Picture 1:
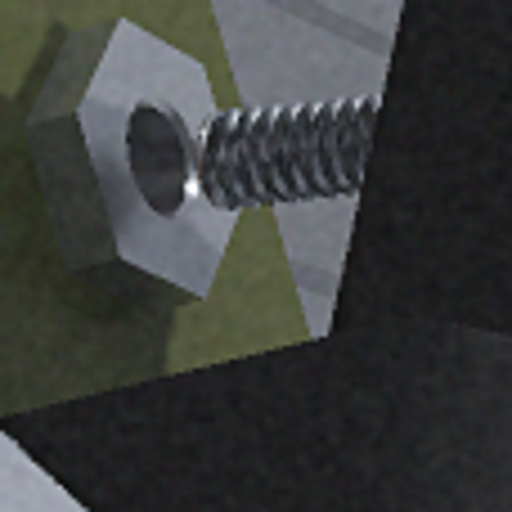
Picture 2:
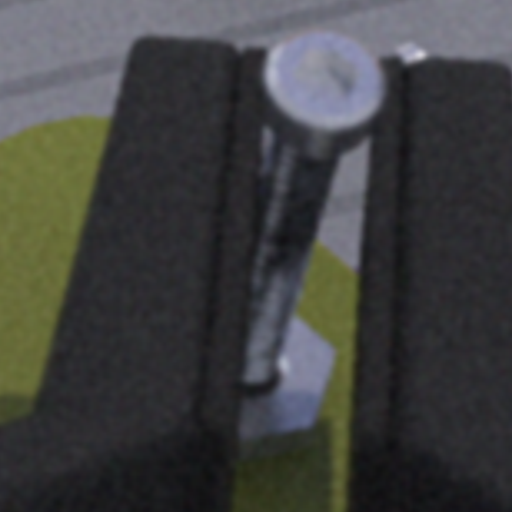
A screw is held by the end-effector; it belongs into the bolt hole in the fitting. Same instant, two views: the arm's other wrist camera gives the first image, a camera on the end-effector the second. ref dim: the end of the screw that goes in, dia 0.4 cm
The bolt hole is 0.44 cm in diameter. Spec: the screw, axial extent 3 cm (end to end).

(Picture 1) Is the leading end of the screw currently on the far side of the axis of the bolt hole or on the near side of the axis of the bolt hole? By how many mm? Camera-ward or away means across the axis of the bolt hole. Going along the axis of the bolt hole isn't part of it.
Near side, 0.5 mm
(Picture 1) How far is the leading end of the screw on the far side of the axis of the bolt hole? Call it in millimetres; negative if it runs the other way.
-0.5
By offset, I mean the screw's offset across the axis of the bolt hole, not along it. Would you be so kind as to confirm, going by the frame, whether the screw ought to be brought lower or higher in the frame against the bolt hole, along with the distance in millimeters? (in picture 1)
Higher, 0.7 mm
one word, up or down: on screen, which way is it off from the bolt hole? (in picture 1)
down
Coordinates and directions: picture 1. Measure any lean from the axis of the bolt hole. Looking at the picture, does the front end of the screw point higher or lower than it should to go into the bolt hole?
higher
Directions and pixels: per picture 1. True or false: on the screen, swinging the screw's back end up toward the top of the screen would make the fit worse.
False
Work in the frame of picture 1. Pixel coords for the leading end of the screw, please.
[217, 161]
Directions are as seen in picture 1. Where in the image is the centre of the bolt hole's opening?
[163, 157]
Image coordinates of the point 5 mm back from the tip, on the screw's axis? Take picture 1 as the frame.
[333, 147]
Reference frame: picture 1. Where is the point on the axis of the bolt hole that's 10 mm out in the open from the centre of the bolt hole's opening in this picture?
[384, 97]
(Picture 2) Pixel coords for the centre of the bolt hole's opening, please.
[247, 368]
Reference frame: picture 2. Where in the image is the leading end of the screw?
[248, 356]
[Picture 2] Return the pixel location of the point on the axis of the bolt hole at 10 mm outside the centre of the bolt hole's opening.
[251, 273]
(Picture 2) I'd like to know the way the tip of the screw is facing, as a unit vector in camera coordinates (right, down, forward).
[-0.16, 0.64, 0.75]
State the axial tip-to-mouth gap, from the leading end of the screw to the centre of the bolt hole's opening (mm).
2.6 mm
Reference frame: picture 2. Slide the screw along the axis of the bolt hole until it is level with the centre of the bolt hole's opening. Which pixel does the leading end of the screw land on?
[247, 379]
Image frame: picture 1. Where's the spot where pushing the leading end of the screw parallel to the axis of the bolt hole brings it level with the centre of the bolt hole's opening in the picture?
[160, 176]
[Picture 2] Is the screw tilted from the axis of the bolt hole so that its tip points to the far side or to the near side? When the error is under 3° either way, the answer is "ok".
Far side
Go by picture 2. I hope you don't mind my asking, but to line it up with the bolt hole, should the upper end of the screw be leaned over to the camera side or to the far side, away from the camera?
Far side
